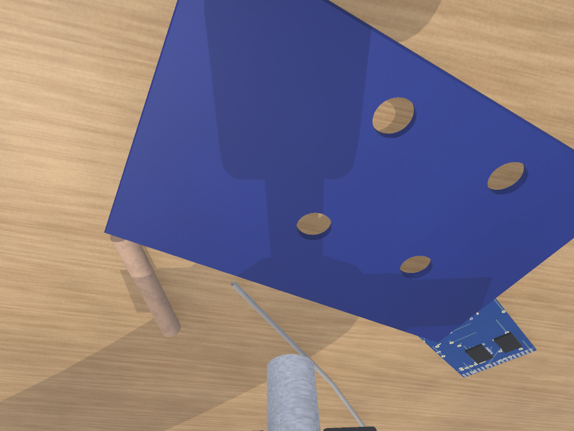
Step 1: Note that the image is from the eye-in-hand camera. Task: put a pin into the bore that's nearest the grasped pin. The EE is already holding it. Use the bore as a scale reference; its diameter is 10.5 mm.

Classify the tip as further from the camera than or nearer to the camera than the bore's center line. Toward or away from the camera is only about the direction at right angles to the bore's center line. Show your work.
Tip at (290, 366), bore at (314, 226)
Gap along the axis ≈ 41.8 mm
Pushed straight in, it lands at (286, 236)
Its miss has a component of 7.9 px further from the camera
Scale that way ≈ 2.54 px/mm
Offset = 7.9 / 2.54 = 3.1 mm
Final answer: further

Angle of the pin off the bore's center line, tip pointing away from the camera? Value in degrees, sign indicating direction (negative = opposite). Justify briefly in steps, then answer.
Tip at (290, 366)
10 mm back along its center line: (292, 415)
If it were straight, that would be at (292, 414)
The difference has a component of 1.0 px further from the camera
At about 2.39 px/mm, that's 1.0 / 2.39 = 0.4 mm
Its tail end leans asin(0.4 / 10) = 2° that way, so its tip points nearer to the camera
Final answer: -2
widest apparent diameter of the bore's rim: 36 px
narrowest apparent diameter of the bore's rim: 27 px
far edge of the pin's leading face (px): (292, 377)
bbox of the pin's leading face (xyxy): [266, 354, 313, 377]
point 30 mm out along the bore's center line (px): (324, 310)
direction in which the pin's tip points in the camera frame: [-0.04, -0.65, 0.76]
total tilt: 3°
